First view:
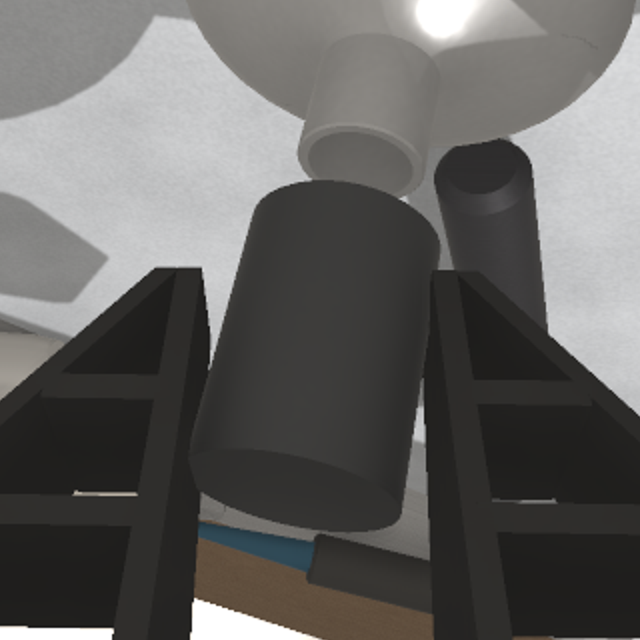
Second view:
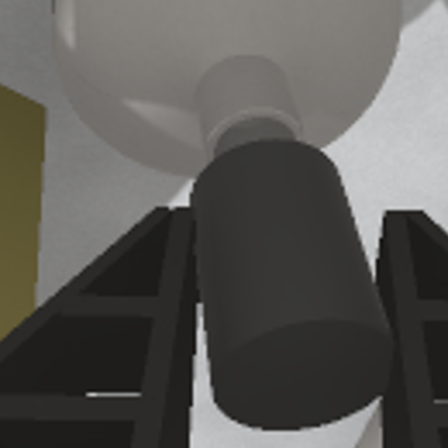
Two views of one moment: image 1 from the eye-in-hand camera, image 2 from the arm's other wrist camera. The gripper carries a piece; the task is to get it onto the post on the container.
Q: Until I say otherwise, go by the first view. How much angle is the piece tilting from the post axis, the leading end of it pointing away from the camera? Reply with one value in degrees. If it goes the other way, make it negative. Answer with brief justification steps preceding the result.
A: If it were straight, the piece would be seen about 58° from end-on
It's seen about 58° from end-on
Its rear end leans 58 - 58 = 0°
Answer: 0
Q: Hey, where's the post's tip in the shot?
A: (360,165)
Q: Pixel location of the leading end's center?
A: (345,235)
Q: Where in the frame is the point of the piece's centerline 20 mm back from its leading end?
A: (291,493)
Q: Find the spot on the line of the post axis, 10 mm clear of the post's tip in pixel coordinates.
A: (336,274)
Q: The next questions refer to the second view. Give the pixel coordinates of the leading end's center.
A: (265,196)
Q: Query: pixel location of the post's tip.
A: (256,150)
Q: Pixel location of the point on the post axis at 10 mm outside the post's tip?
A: (272,222)
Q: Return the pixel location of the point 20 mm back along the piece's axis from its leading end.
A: (306,379)
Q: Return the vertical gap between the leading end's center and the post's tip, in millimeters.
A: 6.5 mm
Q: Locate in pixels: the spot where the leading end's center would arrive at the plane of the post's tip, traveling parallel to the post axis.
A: (255,150)
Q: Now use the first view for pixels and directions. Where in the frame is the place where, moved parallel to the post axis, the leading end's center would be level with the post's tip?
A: (360,165)
